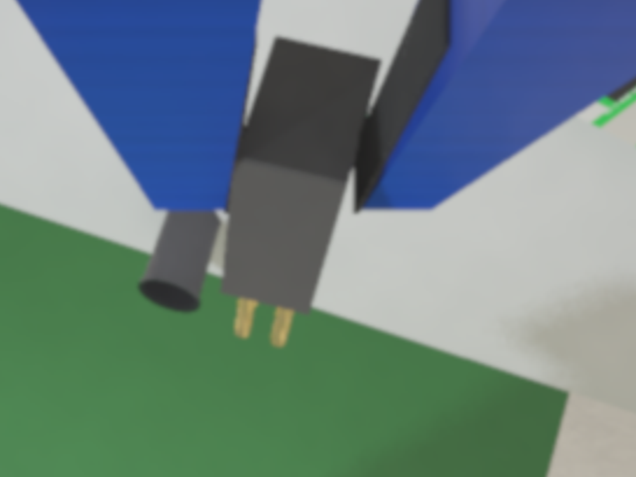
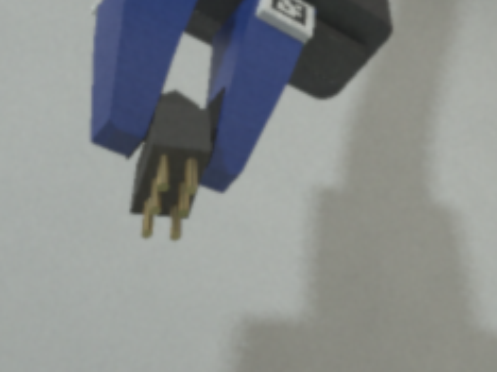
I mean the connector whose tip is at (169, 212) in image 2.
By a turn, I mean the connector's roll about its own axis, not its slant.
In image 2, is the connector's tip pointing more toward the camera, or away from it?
toward
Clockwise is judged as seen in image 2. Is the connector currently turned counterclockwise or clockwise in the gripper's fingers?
counterclockwise
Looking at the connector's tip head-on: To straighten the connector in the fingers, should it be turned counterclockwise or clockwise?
clockwise
